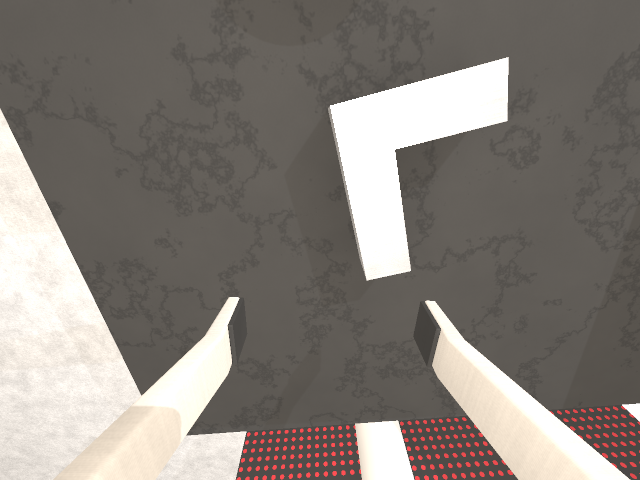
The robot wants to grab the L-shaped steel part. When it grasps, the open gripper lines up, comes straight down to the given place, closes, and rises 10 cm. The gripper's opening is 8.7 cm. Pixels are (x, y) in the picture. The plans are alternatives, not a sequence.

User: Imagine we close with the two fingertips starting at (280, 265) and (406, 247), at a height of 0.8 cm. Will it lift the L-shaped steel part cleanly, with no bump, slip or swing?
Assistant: No

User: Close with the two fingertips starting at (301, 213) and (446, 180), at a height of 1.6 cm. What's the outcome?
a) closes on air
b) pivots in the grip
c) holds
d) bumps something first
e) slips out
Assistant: c

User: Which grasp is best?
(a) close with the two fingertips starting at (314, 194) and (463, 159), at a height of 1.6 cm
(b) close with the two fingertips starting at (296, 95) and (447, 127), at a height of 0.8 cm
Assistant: (a)

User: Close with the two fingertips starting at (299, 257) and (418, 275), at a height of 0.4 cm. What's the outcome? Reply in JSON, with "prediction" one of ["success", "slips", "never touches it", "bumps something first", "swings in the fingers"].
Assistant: {"prediction": "slips"}

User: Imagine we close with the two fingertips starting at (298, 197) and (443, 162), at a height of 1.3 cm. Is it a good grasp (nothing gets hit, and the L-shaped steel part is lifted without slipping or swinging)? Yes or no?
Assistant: Yes
